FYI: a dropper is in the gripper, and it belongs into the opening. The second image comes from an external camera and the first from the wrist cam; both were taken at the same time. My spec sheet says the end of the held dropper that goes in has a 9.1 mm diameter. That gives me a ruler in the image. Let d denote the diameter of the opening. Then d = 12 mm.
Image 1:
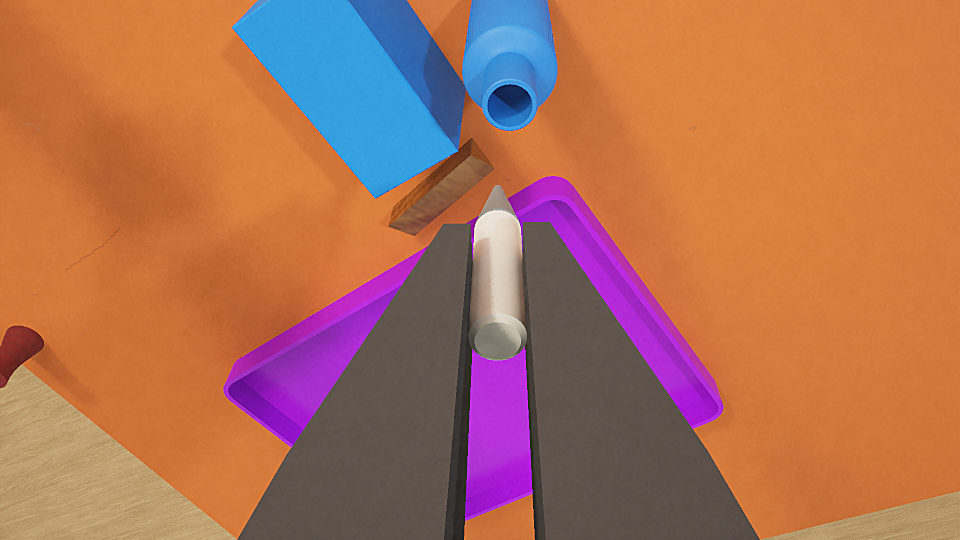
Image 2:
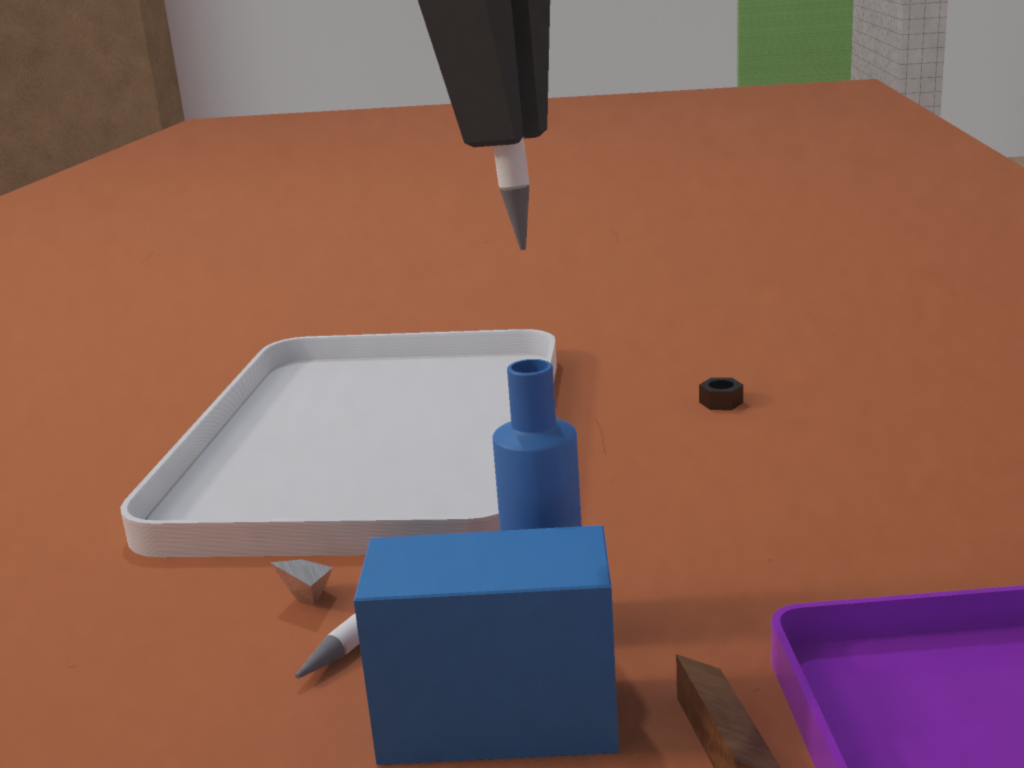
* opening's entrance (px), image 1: (509,105)
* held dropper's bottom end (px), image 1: (497,188)
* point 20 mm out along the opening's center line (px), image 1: (509,139)
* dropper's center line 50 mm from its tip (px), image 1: (497,318)
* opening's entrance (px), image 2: (529,366)
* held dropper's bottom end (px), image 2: (523,249)
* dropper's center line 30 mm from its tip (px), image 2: (509,151)
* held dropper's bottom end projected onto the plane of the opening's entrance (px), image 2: (531,370)
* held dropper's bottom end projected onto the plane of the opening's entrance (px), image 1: (499,114)
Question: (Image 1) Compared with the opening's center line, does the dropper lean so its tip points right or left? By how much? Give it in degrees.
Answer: left, 0.7°
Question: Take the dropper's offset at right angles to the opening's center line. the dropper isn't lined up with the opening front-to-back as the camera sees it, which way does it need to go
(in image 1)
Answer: forward, toward the camera
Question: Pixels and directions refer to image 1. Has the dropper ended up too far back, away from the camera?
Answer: Yes
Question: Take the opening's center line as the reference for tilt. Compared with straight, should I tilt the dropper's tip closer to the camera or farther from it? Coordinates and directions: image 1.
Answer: Closer to the camera.
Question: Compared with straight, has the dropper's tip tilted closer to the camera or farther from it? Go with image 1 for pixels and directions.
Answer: Farther from the camera.
